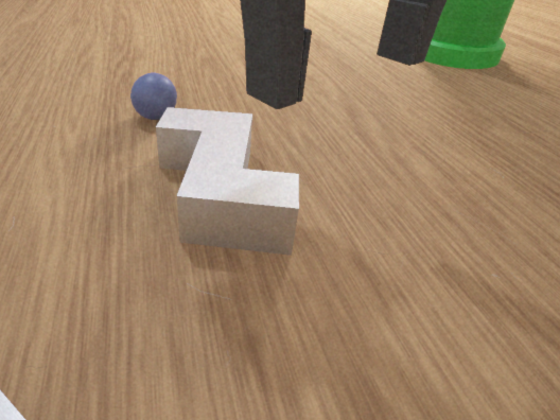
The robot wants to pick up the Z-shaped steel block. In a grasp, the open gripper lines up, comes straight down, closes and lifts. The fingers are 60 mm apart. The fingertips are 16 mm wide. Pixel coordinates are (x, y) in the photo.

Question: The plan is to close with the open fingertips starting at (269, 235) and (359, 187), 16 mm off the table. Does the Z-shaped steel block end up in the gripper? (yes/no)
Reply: no
